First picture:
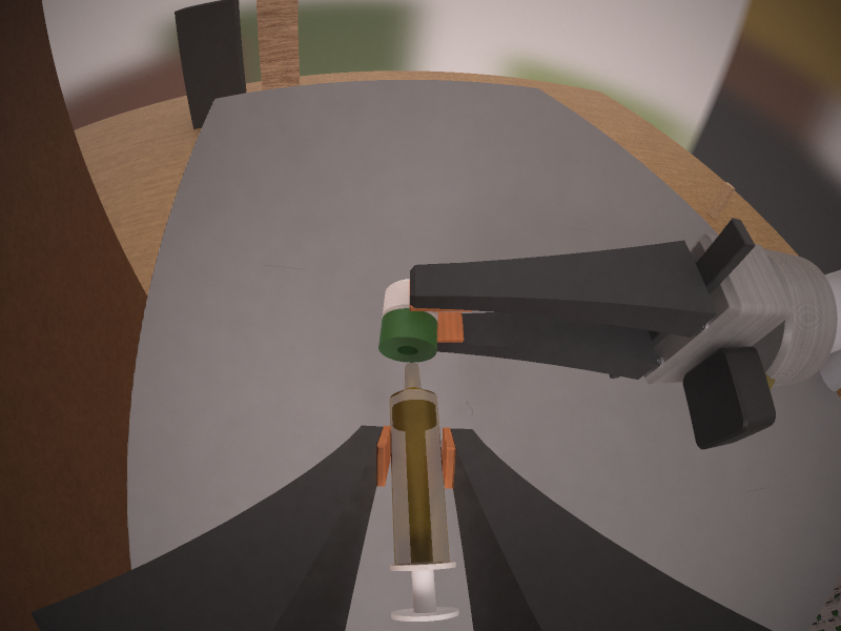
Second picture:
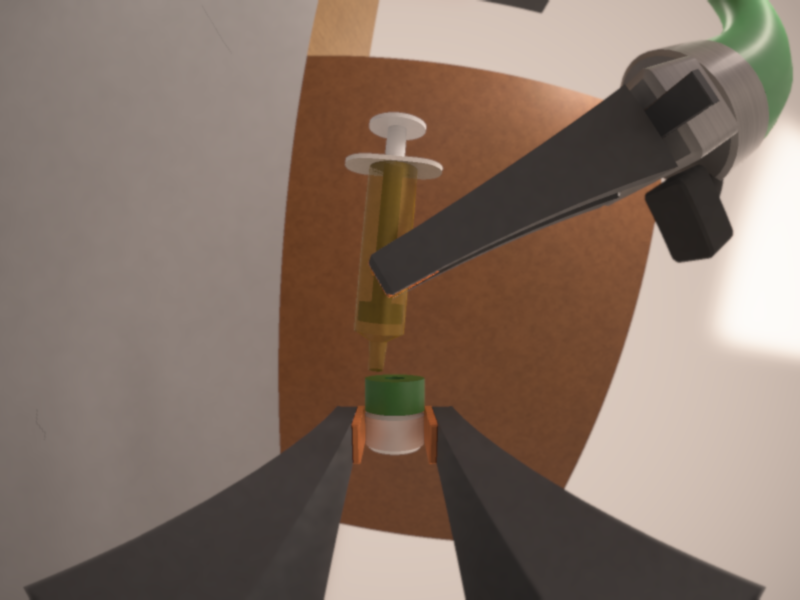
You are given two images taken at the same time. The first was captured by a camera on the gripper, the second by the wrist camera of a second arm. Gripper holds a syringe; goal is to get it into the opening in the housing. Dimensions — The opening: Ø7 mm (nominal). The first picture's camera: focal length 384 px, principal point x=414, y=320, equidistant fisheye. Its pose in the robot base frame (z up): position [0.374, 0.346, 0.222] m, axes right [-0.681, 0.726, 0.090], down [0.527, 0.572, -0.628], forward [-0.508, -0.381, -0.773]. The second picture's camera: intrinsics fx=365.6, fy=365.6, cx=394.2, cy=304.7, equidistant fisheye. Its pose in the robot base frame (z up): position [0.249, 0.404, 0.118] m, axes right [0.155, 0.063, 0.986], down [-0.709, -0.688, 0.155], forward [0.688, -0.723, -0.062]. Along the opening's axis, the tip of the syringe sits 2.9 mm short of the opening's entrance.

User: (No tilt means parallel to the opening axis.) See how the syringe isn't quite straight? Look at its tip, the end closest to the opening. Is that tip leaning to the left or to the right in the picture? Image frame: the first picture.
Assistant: Left
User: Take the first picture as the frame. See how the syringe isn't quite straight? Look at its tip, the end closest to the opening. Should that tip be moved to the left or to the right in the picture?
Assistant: Right
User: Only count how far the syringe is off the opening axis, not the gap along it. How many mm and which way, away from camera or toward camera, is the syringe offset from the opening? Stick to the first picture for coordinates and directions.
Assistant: 6.2 mm away from the camera.
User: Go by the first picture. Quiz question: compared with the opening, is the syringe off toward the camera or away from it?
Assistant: Away from it
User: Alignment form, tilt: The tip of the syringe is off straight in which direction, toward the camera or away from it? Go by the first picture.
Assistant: The tip is off straight by 5° away from the camera.
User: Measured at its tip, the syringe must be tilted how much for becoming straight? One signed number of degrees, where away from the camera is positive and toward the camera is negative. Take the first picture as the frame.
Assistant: -5°
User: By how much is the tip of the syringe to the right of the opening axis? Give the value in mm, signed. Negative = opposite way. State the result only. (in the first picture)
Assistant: 1.9
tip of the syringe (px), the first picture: x=411, y=365
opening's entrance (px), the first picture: x=407, y=350
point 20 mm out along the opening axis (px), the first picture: x=402, y=406
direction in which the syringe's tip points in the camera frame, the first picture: [-0.05, -0.82, 0.57]
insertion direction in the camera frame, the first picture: [0.06, -0.86, 0.50]
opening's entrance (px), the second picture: x=394, y=378
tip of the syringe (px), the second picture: x=375, y=370
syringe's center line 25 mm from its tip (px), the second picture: x=382, y=294
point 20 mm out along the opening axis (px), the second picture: x=394, y=318
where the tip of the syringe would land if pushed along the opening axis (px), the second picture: x=375, y=378
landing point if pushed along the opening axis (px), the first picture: x=412, y=358
